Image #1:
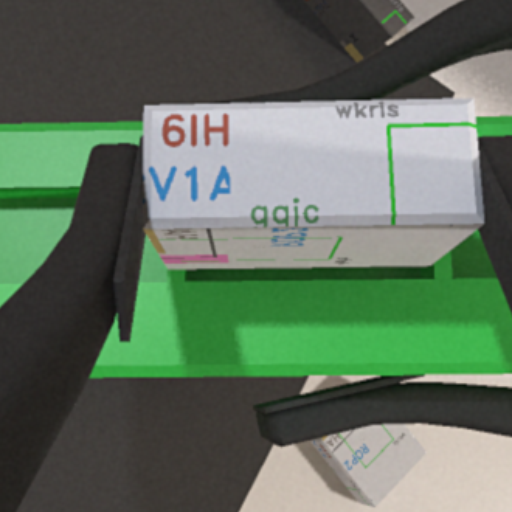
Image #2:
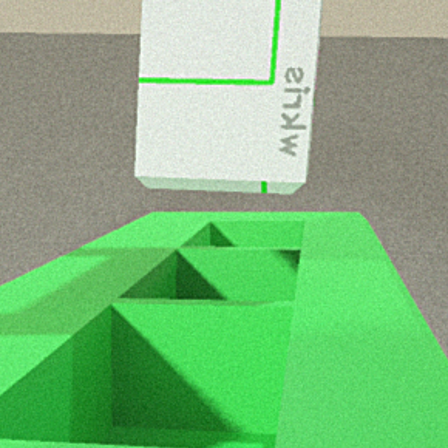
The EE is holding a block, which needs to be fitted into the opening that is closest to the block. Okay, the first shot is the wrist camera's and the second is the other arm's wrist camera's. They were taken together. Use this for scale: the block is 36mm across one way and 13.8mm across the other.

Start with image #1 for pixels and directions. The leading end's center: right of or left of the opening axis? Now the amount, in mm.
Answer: Left, 2.2 mm
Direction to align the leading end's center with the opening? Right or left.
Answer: Right
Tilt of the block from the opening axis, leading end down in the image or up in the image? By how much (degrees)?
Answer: Down, 3 deg
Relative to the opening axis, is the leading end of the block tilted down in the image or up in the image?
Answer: Down
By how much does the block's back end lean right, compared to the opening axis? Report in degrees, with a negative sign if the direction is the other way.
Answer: -1
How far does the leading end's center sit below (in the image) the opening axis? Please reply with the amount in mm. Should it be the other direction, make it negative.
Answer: -0.7
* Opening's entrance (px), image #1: (307, 231)
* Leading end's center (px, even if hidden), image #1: (296, 219)
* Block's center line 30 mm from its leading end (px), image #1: (308, 169)
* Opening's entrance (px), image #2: (224, 270)
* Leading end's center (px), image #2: (234, 184)
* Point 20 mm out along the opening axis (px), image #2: (228, 56)
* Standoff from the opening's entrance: 8.2 mm
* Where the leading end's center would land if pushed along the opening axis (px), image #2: (232, 267)
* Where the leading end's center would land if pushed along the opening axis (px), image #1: (292, 226)
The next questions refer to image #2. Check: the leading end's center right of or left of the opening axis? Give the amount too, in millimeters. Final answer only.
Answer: Right, 0.9 mm
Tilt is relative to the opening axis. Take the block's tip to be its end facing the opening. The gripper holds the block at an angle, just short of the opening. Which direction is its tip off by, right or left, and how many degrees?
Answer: Left, 3 degrees
